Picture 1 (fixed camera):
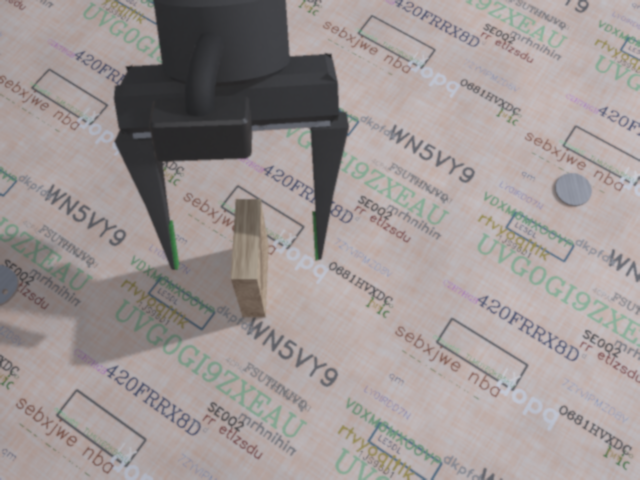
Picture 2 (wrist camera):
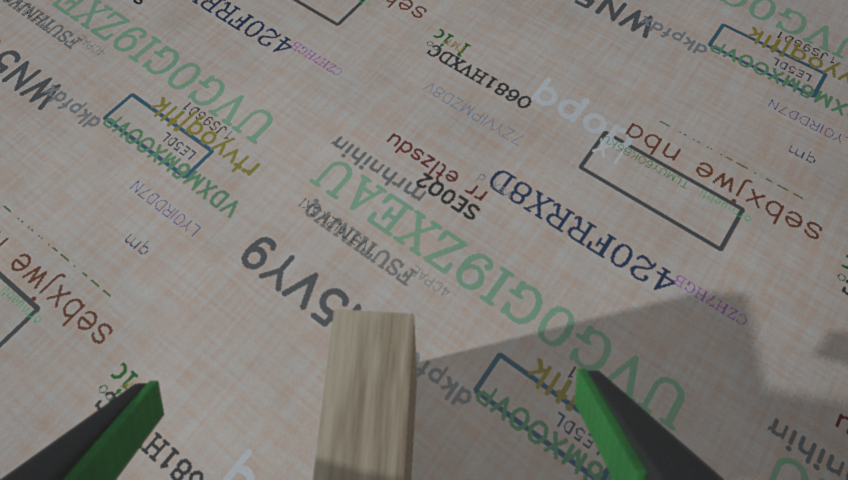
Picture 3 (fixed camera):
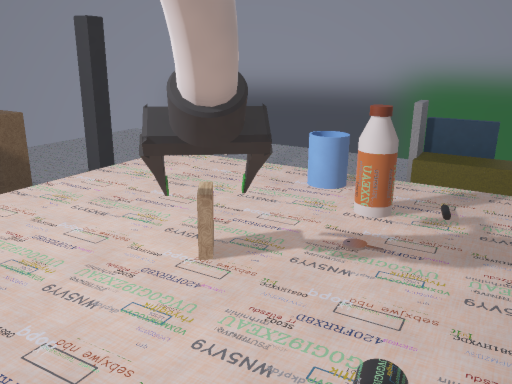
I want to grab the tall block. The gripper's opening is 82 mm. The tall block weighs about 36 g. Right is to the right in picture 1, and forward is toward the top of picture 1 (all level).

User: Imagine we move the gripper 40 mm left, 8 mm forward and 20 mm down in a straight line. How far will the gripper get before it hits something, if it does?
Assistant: About 36 mm
